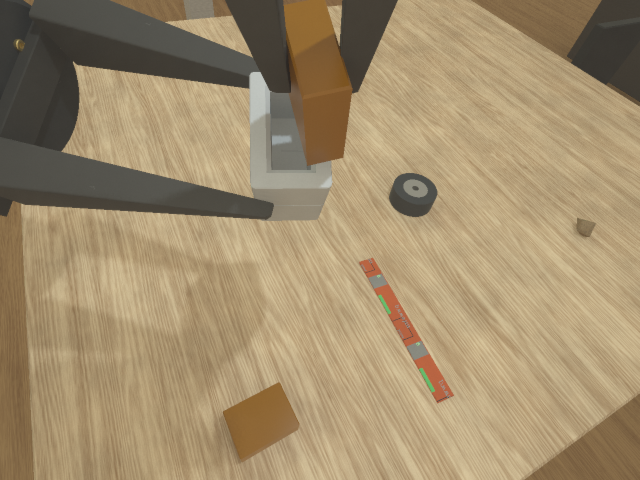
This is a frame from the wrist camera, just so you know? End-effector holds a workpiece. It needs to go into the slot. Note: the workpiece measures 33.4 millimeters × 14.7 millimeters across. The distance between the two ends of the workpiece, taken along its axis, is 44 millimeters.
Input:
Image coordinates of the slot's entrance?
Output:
(290, 128)
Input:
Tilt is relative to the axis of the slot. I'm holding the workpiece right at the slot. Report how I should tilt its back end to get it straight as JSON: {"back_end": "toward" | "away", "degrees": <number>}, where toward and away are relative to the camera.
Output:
{"back_end": "toward", "degrees": 3}
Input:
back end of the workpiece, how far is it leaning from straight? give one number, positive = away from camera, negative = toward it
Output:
+3°
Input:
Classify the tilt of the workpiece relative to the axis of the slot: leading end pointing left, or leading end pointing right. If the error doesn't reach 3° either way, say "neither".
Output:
right
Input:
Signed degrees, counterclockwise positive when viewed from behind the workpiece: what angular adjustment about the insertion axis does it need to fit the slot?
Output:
-11
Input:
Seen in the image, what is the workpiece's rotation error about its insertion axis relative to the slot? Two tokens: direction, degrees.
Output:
anticlockwise 11
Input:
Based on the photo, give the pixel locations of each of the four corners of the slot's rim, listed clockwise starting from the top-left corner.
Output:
(269, 89), (308, 90), (311, 168), (271, 168)
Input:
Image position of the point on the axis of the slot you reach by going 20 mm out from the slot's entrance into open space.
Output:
(291, 102)
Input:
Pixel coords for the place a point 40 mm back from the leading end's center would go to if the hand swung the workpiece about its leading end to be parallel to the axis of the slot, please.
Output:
(326, 63)
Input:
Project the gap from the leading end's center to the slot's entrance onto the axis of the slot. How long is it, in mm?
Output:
3 mm
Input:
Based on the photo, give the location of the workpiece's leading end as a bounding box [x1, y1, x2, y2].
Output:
[291, 90, 340, 164]
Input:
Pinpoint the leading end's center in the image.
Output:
(315, 126)
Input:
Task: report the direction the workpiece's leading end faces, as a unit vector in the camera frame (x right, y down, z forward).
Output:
[0.00, 0.25, 0.97]
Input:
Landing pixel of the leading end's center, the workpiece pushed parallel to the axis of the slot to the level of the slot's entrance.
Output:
(314, 129)
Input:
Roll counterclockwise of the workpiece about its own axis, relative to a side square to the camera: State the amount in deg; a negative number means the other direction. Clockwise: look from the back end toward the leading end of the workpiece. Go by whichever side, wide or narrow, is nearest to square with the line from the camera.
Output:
13
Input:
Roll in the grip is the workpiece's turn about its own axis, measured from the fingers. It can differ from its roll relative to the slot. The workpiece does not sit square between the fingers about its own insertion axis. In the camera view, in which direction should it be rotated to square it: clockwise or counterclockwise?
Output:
Clockwise
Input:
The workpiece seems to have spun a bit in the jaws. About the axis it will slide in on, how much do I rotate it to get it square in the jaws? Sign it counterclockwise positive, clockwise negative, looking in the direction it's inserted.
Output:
-15°
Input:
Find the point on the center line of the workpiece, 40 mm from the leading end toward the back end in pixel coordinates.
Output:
(313, 55)
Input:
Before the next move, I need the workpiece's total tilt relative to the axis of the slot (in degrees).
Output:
7°
